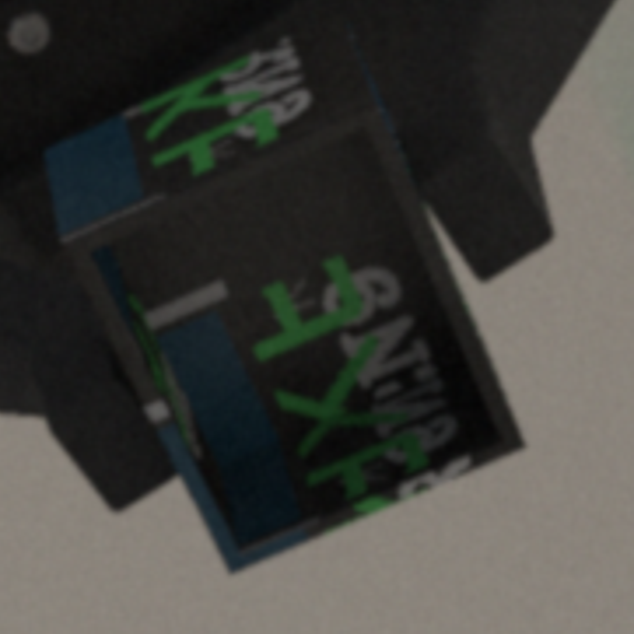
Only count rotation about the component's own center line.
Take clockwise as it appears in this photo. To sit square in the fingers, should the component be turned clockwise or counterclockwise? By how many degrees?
Counterclockwise, 10°
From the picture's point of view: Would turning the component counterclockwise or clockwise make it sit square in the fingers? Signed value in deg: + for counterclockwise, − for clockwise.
10
